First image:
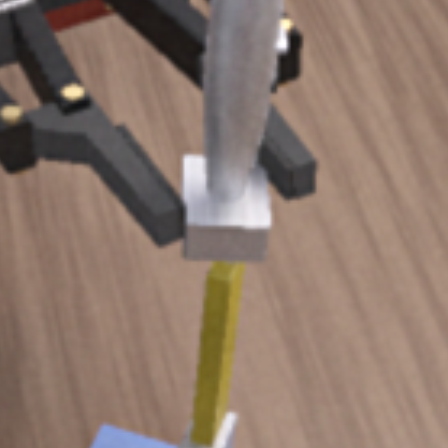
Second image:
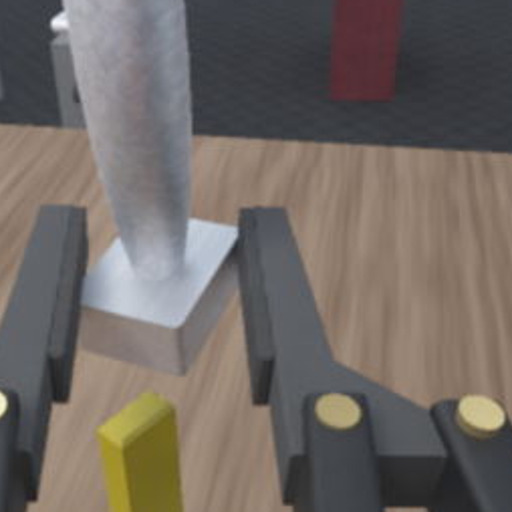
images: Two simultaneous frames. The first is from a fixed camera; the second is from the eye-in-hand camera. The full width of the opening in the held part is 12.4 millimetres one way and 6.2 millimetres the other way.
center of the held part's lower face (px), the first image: [221, 226]
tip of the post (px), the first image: [226, 259]
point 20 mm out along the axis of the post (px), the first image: [234, 193]
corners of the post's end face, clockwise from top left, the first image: [224, 242], [243, 247], [229, 276], [210, 271]
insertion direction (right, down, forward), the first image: [0.01, 0.69, 0.72]
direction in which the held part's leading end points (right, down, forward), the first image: [-0.01, 0.73, 0.68]
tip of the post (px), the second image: [136, 414]
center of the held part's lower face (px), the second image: [164, 312]
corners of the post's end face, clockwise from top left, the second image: [103, 425], [150, 390], [168, 403], [121, 440]
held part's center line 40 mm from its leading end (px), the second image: [133, 78]
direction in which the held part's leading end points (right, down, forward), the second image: [0.11, 0.79, 0.60]
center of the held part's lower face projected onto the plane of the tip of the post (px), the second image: [170, 389]
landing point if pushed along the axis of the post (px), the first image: [216, 281]
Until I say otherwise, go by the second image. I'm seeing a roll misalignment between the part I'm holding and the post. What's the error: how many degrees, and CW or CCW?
20° CCW
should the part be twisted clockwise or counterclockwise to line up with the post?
clockwise
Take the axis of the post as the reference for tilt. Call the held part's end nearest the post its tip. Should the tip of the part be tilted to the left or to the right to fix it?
The tip should be tilted to the left.
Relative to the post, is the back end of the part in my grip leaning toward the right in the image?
No
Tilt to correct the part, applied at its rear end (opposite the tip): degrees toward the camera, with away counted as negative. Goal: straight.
-2°
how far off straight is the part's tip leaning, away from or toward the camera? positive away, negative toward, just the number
+2°
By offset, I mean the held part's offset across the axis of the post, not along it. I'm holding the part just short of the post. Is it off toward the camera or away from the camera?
It's off away from the camera.
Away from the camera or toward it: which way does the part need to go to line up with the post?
toward
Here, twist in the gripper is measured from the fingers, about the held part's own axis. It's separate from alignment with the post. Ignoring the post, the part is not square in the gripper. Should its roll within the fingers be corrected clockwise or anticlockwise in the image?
Anticlockwise
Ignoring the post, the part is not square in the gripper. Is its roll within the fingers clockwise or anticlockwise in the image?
Clockwise
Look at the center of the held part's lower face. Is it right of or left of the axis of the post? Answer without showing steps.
right
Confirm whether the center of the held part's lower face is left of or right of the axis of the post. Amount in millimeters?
right, 6 mm
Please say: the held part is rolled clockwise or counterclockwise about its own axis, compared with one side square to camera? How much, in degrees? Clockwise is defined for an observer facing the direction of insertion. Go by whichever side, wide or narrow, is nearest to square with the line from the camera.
clockwise, 30 degrees
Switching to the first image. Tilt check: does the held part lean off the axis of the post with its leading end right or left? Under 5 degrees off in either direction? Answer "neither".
neither
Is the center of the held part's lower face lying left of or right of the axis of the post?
left
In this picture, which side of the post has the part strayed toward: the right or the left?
It has strayed toward the left.
